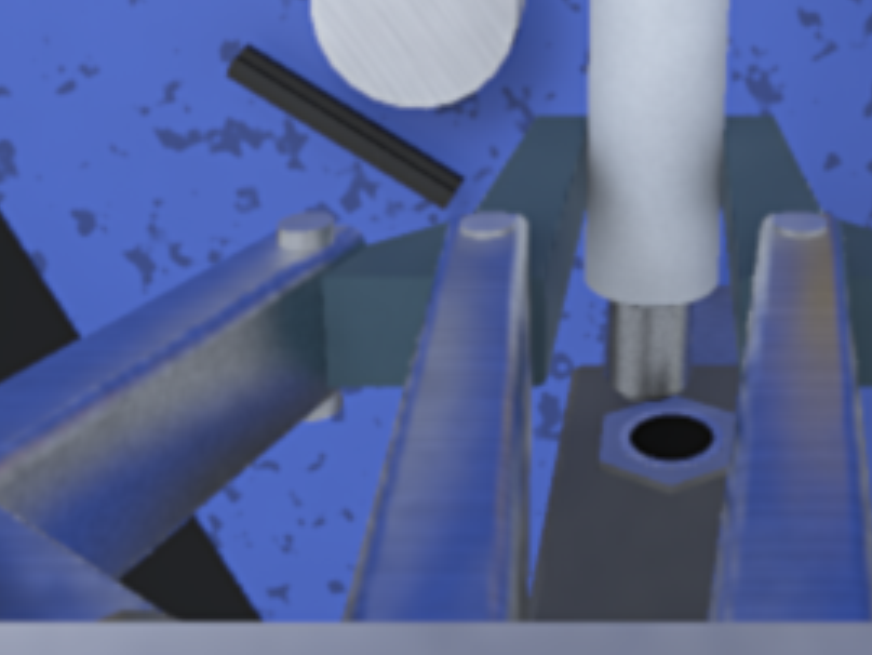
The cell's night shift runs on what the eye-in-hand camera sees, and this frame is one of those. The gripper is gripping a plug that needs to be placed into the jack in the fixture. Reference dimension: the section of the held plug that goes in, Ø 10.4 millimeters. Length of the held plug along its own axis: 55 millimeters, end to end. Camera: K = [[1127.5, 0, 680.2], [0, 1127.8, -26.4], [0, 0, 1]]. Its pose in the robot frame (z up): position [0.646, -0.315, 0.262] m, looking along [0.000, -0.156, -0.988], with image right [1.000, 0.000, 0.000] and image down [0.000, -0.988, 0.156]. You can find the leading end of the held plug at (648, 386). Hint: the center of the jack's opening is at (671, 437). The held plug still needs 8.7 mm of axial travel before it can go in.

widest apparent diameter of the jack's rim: 85 px
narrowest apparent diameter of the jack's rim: 48 px
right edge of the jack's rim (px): (714, 436)
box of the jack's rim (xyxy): [628, 414, 714, 461]
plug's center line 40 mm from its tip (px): (657, 62)
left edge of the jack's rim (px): (628, 437)
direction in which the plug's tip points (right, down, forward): [-0.03, 0.99, 0.16]
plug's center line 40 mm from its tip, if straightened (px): (646, 62)
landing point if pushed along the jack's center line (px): (648, 453)
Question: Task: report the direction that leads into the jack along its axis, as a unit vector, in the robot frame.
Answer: [0.00, -1.00, 0.00]
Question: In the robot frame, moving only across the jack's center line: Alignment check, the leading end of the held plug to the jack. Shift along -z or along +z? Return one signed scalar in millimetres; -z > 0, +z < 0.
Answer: 3.5
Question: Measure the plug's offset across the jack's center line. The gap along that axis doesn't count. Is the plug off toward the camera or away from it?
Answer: toward
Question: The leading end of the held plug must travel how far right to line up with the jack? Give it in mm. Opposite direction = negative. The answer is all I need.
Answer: 2.8
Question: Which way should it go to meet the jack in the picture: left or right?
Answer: Right
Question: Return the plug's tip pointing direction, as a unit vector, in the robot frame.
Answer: [-0.03, -1.00, 0.00]
